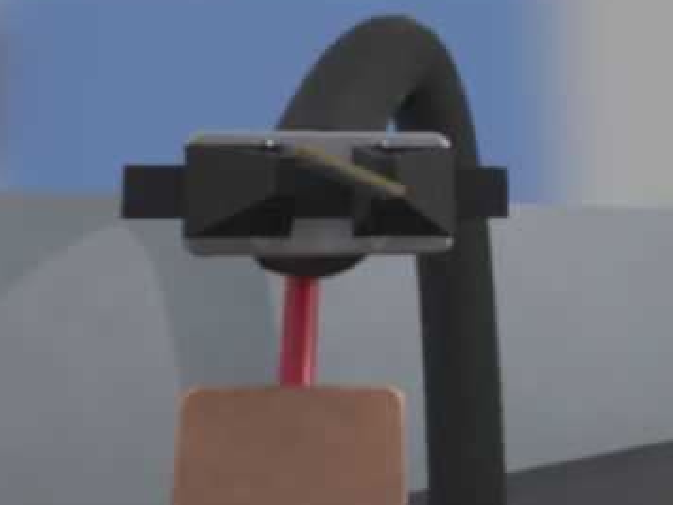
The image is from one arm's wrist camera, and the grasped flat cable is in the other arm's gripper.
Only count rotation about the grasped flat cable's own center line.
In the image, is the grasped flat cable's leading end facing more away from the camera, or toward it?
toward

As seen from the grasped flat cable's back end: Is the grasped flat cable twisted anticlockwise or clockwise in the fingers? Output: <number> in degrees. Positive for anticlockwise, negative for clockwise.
23
